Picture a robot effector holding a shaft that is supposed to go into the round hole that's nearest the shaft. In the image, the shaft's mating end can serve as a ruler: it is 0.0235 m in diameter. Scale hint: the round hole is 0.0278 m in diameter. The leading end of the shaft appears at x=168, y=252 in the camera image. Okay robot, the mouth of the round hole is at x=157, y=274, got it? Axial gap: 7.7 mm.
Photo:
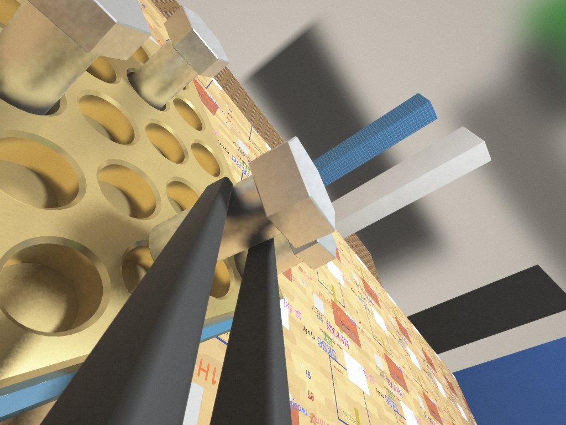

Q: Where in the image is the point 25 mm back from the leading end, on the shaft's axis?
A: x=218, y=227

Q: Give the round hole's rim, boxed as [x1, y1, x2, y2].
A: [125, 243, 184, 308]

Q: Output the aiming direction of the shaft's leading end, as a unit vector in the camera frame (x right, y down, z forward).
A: [-0.87, 0.40, 0.29]

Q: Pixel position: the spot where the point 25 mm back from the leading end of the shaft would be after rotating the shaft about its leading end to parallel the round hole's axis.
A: x=213, y=222

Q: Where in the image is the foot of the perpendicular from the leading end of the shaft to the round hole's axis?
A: x=170, y=266

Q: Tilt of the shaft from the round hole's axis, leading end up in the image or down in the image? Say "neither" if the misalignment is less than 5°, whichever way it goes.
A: up

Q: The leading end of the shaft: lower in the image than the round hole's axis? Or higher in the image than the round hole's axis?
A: higher

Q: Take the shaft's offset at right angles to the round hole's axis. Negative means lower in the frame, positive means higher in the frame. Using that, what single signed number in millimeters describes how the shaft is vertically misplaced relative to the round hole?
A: +5.2 mm

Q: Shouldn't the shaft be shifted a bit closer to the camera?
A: Yes

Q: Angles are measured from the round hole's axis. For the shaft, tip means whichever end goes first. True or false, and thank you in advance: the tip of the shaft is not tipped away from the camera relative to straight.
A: True

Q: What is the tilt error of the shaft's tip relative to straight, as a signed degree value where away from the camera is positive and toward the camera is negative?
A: -2°
